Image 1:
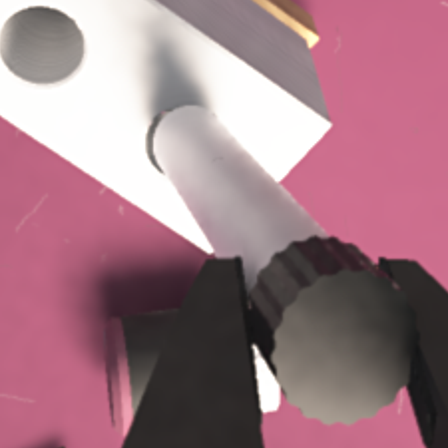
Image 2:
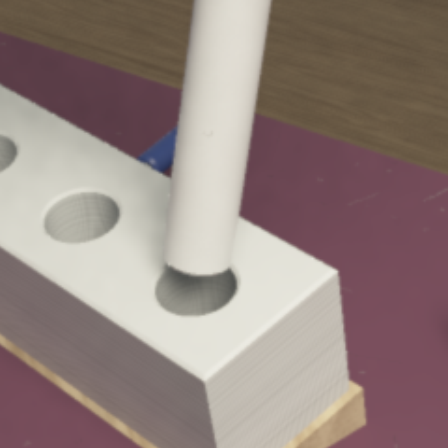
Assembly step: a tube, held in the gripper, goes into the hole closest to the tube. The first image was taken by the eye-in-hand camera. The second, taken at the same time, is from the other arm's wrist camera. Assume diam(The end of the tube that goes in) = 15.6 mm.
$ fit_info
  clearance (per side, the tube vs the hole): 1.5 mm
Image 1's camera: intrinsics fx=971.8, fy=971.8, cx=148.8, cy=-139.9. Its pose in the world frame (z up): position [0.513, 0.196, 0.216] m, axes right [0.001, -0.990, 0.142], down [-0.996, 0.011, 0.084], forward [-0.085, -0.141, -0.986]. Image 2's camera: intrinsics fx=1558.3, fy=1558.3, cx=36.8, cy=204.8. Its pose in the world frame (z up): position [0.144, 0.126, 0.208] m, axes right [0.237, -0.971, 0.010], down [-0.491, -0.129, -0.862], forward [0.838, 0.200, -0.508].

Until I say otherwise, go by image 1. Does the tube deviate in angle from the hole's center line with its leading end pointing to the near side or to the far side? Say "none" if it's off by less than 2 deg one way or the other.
far side
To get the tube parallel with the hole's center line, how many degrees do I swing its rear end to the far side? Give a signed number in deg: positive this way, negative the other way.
+16
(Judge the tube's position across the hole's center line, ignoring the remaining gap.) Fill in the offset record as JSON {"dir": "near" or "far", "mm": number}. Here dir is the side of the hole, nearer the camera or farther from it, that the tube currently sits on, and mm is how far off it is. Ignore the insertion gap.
{"dir": "near", "mm": 4}
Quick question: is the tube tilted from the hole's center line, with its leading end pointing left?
yes
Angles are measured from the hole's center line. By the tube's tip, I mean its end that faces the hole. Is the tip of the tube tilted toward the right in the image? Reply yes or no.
no
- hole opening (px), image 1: [187, 146]
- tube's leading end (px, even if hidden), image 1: [188, 140]
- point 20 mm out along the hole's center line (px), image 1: [188, 205]
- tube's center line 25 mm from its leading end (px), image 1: [219, 181]
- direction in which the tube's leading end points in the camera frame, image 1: [-0.19, -0.02, 0.98]
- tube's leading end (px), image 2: [196, 260]
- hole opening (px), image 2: [195, 284]
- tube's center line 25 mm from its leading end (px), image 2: [210, 159]
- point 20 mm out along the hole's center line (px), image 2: [183, 217]
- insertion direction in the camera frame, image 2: [0.19, 0.75, 0.64]
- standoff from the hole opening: 4 mm
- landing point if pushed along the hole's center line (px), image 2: [198, 272]
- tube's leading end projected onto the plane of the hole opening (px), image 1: [188, 131]
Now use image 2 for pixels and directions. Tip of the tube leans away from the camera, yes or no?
No
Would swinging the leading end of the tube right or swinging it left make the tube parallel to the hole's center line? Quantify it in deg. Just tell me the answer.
16 deg right
